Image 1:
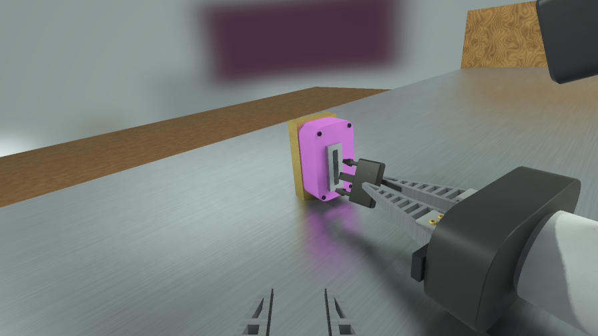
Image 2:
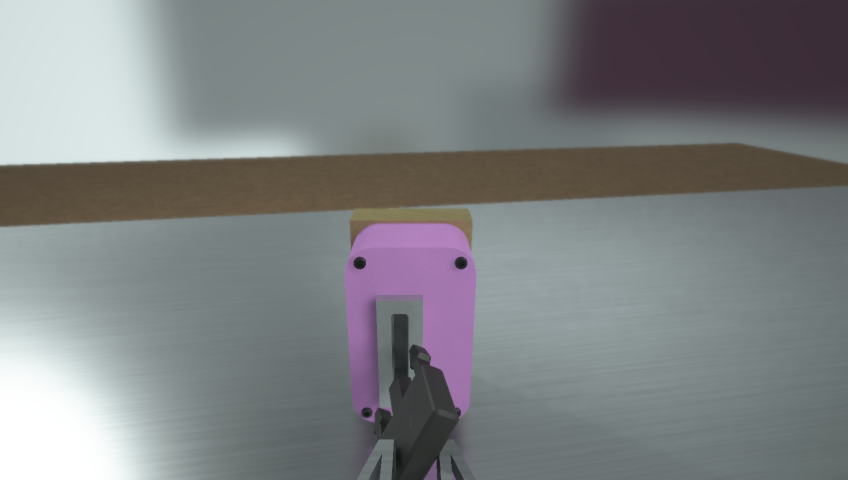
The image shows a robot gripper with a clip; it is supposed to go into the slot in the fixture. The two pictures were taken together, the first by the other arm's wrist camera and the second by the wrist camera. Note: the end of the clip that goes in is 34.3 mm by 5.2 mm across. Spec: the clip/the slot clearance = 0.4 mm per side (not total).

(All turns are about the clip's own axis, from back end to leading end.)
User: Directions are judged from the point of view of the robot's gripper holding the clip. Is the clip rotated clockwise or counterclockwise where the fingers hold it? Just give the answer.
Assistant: Clockwise
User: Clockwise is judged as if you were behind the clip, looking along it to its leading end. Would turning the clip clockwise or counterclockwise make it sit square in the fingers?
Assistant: Counterclockwise
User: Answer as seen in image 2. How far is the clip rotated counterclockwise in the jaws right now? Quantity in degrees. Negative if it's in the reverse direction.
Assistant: -27
